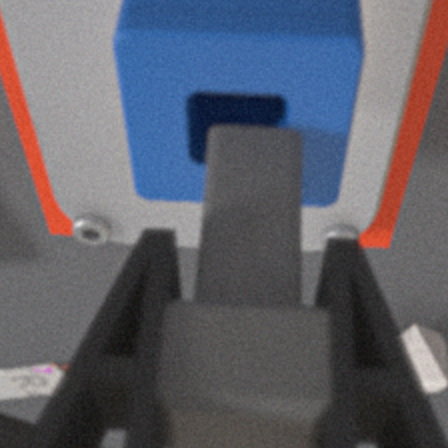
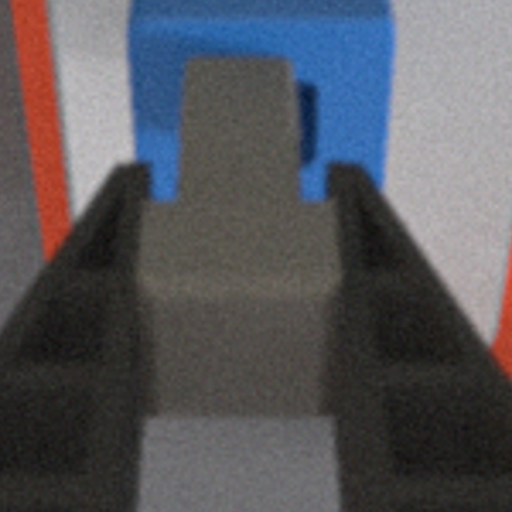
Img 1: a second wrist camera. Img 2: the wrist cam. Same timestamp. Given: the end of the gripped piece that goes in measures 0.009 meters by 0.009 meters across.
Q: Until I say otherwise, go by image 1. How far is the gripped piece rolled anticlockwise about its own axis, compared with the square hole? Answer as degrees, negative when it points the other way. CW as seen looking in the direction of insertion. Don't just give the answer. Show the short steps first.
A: Across its tip, its midline runs from [210, 156] to [299, 160]
Matched to the square hole, that would run from [210, 156] to [299, 160]
So it's rolled about 0°
Answer: 0
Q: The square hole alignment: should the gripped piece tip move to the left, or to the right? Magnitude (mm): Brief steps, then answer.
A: Tip at [254, 158], square hole at [237, 132]
Gap along the axis ≈ 0.4 mm
Pushed straight in, it lands at [255, 155]
Its miss has a component of 18.9 px to the right
Scale that way ≈ 10.1 px/mm
Offset = 18.9 / 10.1 = 1.9 mm
Answer: Left, 1.9 mm
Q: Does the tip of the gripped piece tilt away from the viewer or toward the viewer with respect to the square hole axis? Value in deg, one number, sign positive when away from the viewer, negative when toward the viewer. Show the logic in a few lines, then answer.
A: Tip at [254, 158]
20 mm back along its center line: [246, 336]
If it were straight, that would be at [247, 329]
The difference has a component of 7.4 px away from the viewer
At about 6.09 px/mm, that's 7.4 / 6.09 = 1.2 mm
Its tail end leans asin(1.2 / 20) = 3° that way, so its tip points toward the viewer
Answer: -3
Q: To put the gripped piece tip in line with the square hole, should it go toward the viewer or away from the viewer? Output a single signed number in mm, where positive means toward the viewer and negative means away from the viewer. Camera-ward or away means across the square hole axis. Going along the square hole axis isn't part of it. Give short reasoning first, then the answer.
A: Image 1: tip at [254, 158], square hole at [237, 132]
Image 2: tip at [238, 101], square hole at [260, 126]
Let g be the gap along the axis, d the offset away from image 1's camera, and s the offset to the right in image 1
s ≈ 1.9 mm
In image 1 it looks 2.5 mm out along the axis: 0.69 g + 0.73 d - 0.01 s = 2.5
In image 2 it looks -2.1 mm out along the axis: 0.63 g - 0.78 d - 0.03 s = -2.1
Solving: g = 0.5 mm, d = 3.0 mm
Answer: +3.0
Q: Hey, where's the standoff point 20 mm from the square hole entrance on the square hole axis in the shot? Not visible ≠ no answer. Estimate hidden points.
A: [226, 303]
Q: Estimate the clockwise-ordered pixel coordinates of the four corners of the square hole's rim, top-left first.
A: [185, 91], [290, 95], [283, 168], [190, 164]
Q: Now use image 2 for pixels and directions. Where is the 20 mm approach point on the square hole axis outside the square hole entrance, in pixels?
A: [262, 301]
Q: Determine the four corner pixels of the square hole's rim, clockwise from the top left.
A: [202, 81], [318, 81], [315, 169], [205, 169]
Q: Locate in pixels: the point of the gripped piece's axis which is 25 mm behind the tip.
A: [238, 313]
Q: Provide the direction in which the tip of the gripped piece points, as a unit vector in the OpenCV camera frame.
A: [0.00, -0.52, 0.85]
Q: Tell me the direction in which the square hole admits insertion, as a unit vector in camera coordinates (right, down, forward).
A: [0.01, -0.57, 0.82]
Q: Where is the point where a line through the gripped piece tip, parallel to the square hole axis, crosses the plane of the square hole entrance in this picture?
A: [238, 98]
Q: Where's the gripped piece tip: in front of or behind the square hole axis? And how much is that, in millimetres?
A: In front, 3.1 mm
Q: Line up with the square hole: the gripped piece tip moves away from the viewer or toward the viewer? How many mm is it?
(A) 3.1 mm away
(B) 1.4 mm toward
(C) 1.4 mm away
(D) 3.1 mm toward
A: A
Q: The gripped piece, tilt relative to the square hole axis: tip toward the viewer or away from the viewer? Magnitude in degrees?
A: Away, 3 degrees
